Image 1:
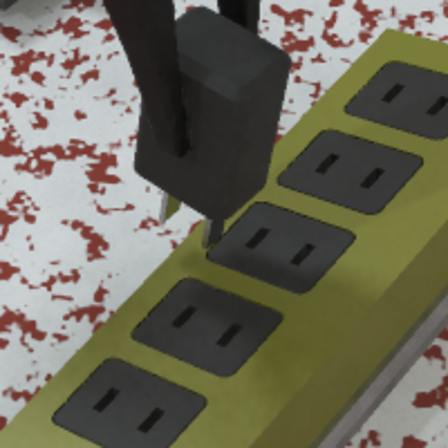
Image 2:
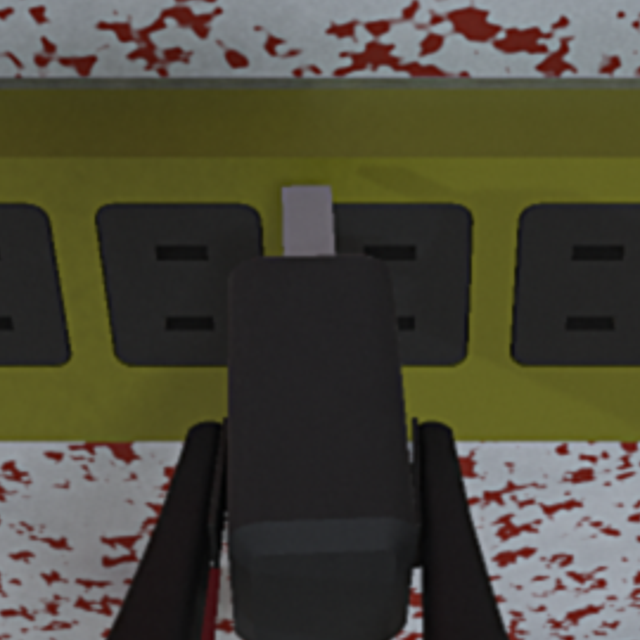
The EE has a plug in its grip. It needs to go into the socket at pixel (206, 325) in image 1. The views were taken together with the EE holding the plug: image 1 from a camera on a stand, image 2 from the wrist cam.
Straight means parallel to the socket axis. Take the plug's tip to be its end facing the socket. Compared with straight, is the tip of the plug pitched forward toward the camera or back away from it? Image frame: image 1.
The tip is pitched back away from the camera.
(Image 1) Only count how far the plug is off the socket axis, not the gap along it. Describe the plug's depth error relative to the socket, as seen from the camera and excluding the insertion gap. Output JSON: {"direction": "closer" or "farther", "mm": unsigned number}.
{"direction": "farther", "mm": 25.0}
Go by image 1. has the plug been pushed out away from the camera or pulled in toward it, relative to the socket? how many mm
pushed out away from the camera, 25.0 mm
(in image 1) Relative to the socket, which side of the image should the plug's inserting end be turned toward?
Right
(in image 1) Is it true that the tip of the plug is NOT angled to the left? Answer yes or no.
no
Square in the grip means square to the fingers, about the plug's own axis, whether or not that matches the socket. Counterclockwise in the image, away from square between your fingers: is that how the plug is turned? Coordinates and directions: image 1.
No
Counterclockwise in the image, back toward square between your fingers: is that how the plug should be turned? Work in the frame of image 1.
Yes
